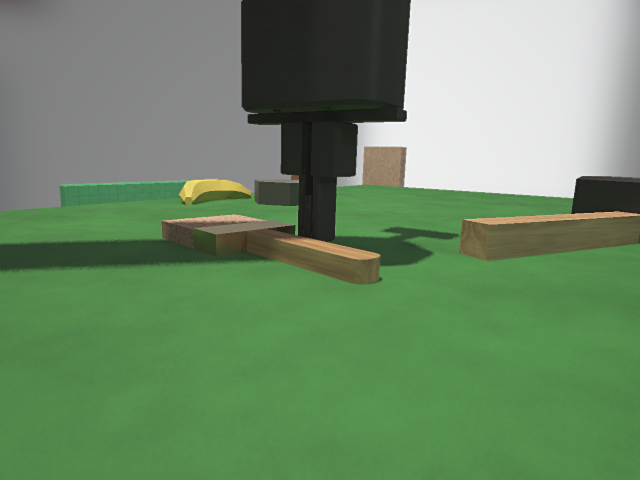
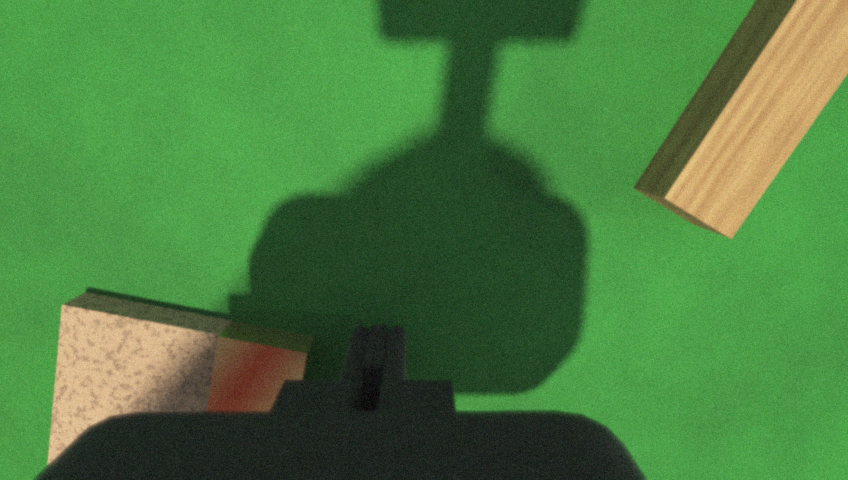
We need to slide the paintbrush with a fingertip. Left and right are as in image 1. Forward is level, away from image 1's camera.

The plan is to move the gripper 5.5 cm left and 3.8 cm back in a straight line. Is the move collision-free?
No
